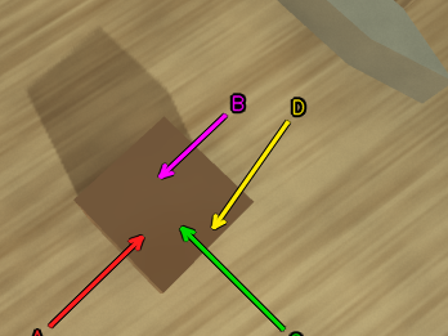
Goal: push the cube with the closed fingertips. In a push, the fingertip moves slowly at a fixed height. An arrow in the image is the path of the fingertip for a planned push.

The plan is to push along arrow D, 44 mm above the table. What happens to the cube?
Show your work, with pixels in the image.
The push goes from [287, 122] to [214, 227].
In the image, it goes mostly down.
The center of mass is at [161, 212]. Projected to the push's height, it's at [163, 203].
The push's line passes right of the center of mass.
Pushing down, right of the center of mass, turns it clockwise.
Answer: It slides, and turns clockwise by about 30° (seen from above).
